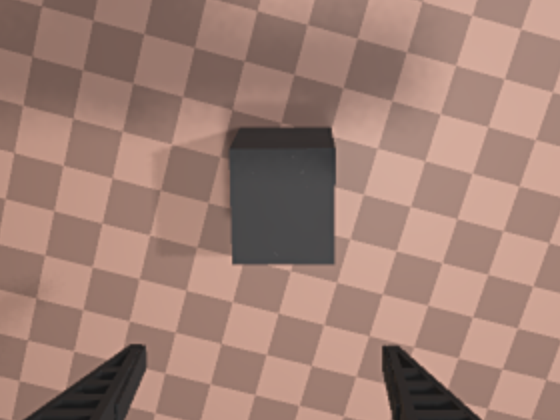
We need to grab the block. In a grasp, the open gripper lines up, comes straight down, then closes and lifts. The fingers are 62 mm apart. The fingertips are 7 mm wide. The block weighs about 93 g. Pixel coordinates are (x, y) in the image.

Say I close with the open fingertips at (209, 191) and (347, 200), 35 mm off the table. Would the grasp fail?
No.
